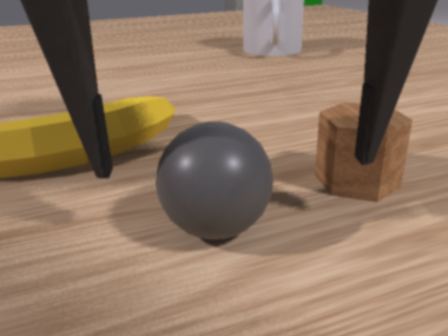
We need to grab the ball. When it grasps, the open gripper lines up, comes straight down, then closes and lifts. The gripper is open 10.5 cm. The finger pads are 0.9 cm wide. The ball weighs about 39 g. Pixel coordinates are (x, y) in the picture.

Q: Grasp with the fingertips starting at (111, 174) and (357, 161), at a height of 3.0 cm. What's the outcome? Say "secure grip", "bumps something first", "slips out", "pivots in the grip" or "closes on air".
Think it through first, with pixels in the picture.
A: Way in: clear.
The fingers overlap it by 2.0 cm from their tips.
Width at the pads: 4.7 cm
Once gripped, the pads press on it about 10° from head-on.
Weight: about 39 g
Center of mass: (214, 180), 0.0 cm horizontally from the middle of where it's gripped
The pads can hold that.
Answer: secure grip
